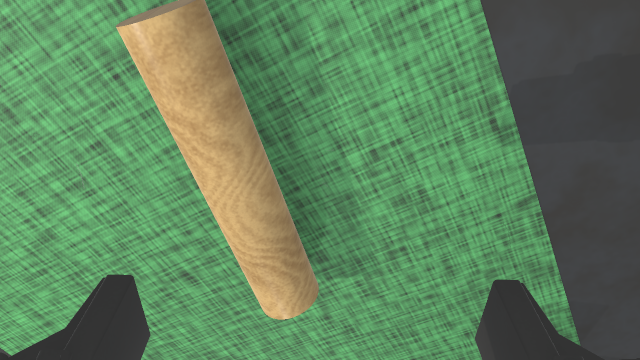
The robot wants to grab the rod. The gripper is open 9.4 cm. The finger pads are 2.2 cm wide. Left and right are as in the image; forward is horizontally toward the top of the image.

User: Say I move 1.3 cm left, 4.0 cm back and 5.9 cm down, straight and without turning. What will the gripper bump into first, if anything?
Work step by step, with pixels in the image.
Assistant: Path of the gripper's tip: [313, 308] to [285, 265]
Height above the table: 9.4 cm to 3.5 cm
Nothing is in the way.
Answer: Nothing

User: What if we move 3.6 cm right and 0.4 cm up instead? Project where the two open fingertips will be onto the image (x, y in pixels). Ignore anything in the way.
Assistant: [274, 316] and [621, 320]

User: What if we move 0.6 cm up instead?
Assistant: [134, 324] and [490, 329]
